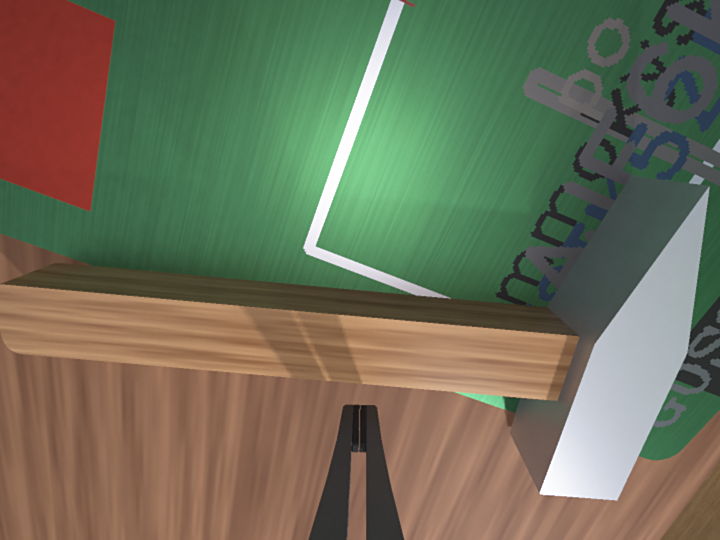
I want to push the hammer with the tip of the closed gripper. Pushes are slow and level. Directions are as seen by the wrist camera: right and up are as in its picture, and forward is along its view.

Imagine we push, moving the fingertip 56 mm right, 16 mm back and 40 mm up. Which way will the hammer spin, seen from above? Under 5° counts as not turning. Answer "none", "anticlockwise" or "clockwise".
clockwise

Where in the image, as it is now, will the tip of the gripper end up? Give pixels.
(519, 311)

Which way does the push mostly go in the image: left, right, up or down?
right

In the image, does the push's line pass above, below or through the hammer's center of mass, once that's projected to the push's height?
Above it

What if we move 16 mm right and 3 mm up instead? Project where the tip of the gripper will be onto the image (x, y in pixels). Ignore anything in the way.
(399, 401)

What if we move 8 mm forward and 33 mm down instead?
(360, 478)

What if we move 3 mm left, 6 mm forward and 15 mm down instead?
(353, 439)
